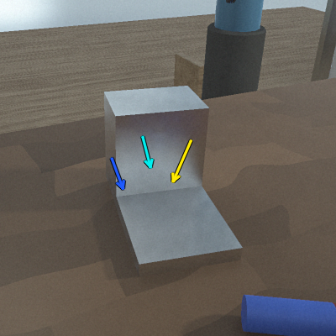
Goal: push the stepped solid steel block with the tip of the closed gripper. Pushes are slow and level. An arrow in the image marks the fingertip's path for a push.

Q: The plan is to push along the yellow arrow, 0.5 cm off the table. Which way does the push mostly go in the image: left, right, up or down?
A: down

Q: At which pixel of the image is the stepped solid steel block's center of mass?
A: (156, 158)

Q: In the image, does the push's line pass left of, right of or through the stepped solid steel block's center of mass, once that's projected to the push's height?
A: Right of it

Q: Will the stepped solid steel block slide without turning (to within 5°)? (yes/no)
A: no
